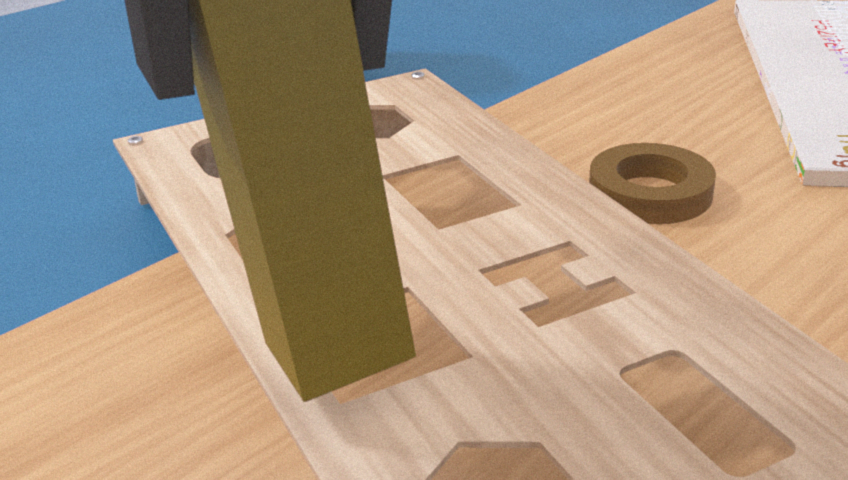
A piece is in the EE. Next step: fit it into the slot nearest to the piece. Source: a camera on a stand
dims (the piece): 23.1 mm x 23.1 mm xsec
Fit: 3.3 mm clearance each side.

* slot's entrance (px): x=376, y=340
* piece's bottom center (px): x=339, y=353
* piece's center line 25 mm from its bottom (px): x=314, y=242
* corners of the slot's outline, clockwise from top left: x=285, y=325, x=408, y=286, x=473, y=357, x=340, y=404
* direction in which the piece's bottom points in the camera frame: [0.15, 0.86, 0.48]
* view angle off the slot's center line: 53°
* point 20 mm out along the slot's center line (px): x=371, y=260
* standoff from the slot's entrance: 7.2 mm
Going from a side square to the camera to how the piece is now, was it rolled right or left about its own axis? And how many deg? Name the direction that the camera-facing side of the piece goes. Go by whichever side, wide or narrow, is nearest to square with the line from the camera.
right, 14°
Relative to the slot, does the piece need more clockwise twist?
No.
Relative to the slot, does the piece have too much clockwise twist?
Yes.
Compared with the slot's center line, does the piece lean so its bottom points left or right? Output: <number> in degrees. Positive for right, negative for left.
+6
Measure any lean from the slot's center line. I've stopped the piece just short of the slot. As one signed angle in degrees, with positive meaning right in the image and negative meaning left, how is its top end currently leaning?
-6°
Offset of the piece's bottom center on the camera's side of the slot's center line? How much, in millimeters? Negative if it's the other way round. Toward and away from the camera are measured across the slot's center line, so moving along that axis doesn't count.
+12.5
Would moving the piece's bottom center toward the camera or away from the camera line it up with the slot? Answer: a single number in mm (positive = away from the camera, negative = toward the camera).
+12.5
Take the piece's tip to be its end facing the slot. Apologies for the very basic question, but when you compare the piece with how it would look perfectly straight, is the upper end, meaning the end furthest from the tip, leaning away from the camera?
Yes
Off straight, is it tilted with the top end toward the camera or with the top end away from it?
Top away
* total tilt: 7°
